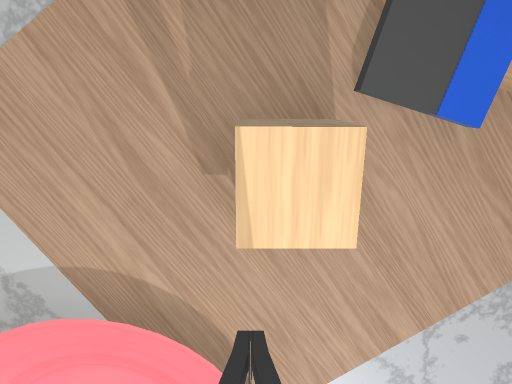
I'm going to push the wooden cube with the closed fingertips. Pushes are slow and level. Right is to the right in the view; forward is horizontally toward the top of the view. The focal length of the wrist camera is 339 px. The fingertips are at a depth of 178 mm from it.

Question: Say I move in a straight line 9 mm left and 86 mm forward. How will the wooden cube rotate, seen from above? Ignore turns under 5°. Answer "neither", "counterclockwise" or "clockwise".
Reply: clockwise

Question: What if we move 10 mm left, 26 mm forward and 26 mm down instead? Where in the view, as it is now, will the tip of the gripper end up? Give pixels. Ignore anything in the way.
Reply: (233, 271)

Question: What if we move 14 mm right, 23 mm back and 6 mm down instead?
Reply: (276, 367)

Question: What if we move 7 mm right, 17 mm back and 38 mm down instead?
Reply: (261, 321)

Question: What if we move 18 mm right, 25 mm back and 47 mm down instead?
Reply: (278, 323)

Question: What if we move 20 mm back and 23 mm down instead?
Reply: (250, 340)

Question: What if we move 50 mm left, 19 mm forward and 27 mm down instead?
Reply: (164, 280)

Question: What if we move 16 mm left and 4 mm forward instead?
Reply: (219, 332)
